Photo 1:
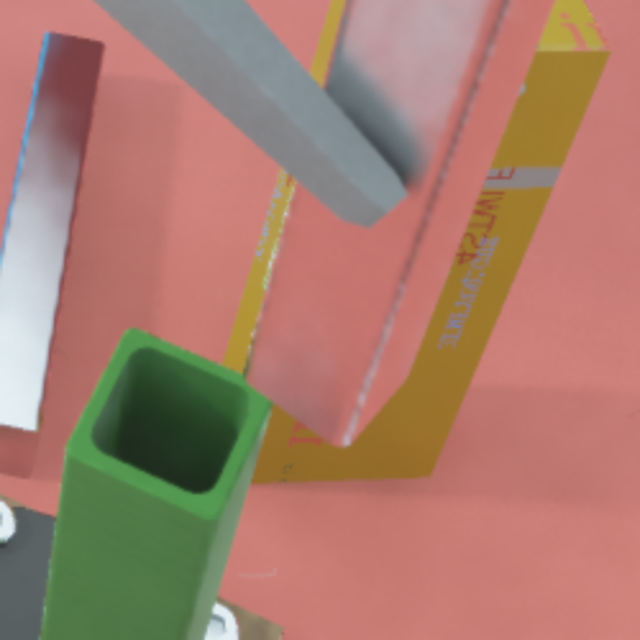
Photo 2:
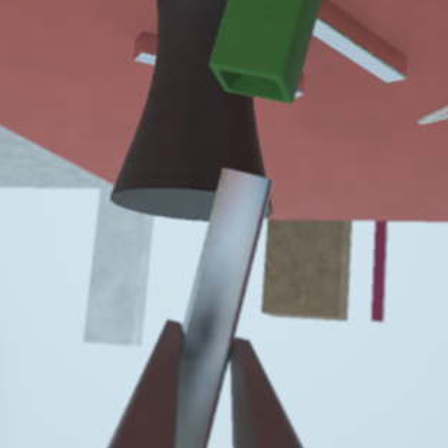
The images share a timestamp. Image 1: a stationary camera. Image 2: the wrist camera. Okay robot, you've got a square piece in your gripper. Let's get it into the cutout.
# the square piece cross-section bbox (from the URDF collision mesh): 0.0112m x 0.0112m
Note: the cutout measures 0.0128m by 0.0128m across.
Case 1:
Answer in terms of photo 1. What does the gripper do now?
Roll the square piece 14.5° counterclockwise, as seen from its tail end. Move the square piece 12.3 mm left. Then slide it straight in.
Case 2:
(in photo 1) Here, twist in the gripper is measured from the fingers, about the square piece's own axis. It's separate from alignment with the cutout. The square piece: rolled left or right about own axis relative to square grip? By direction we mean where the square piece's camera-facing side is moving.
right
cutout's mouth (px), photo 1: (171, 419)
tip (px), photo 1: (325, 372)
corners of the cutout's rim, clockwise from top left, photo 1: (136, 340), (258, 393), (208, 501), (83, 444)
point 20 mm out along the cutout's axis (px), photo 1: (195, 310)
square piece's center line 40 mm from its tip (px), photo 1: (419, 91)
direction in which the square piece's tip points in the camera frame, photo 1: [-0.01, 0.65, 0.76]
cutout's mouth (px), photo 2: (251, 85)
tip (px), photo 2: (247, 178)
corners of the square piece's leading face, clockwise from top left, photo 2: (222, 167), (274, 180), (269, 189), (221, 177)
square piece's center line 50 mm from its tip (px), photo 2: (189, 406)
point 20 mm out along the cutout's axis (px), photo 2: (225, 176)
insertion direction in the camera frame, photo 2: [0.28, -0.95, 0.14]
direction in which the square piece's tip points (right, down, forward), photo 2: [0.25, -0.96, 0.15]
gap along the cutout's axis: 17.1 mm
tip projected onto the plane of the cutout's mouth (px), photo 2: (267, 105)
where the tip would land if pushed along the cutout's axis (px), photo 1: (296, 461)
